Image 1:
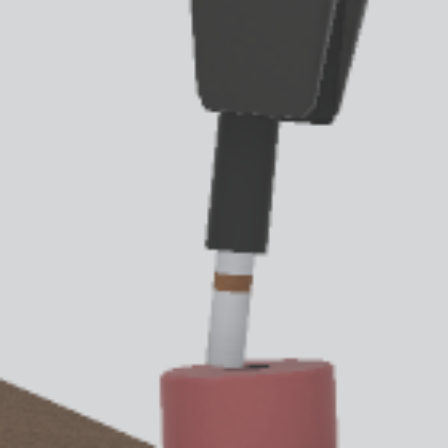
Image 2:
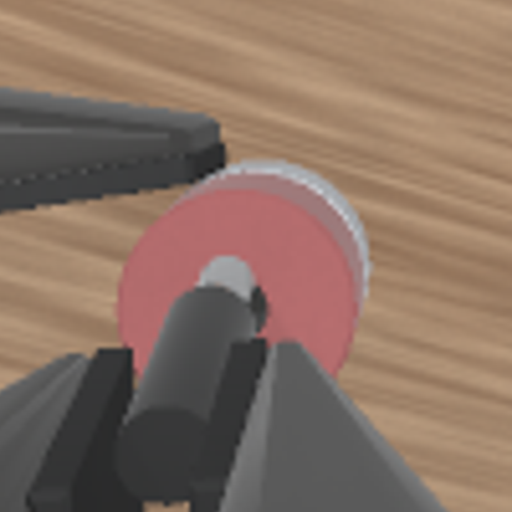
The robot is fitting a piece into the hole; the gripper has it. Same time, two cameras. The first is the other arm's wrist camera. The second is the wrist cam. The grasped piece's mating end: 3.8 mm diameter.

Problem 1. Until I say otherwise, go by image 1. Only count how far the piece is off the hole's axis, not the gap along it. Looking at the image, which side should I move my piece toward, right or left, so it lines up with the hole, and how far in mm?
Right, 2 mm
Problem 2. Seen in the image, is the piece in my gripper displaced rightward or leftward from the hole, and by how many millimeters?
Leftward, 2 mm
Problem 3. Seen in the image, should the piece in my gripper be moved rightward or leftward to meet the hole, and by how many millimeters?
Rightward, 2 mm
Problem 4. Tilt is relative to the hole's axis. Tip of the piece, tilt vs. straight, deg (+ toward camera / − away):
-2°
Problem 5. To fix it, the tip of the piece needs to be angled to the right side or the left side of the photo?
It needs to be angled to the right side.
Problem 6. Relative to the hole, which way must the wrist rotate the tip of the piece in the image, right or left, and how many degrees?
Right, 8 degrees
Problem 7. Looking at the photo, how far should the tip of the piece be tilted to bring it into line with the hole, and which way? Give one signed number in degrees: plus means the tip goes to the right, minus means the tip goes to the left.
8°
